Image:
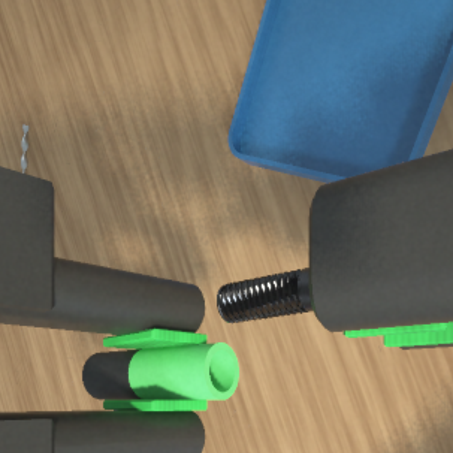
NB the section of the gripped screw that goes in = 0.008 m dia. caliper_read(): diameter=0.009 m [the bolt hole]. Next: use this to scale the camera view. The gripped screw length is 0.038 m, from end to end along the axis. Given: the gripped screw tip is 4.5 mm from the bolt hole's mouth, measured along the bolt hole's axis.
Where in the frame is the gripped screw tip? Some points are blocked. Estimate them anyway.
(227, 304)
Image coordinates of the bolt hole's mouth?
(222, 371)
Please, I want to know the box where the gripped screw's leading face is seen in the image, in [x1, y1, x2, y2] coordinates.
[215, 284, 238, 323]
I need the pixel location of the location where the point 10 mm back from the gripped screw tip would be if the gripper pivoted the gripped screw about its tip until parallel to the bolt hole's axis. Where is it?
(270, 298)
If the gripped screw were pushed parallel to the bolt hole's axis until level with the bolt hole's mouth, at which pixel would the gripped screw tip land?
(209, 306)
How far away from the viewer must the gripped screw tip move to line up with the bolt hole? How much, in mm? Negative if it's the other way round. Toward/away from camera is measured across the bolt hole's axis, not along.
2.3
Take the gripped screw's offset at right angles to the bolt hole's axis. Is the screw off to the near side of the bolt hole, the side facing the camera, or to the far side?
near
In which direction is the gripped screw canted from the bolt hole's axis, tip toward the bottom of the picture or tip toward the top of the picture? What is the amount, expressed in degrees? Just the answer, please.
2° down
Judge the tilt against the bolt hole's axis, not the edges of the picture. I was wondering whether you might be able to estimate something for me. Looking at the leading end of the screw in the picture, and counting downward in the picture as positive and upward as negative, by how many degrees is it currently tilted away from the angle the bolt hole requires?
+2°
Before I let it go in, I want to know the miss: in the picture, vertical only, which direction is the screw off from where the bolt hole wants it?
Up
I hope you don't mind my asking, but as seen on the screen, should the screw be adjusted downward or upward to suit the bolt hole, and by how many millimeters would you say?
Downward, 13.6 mm
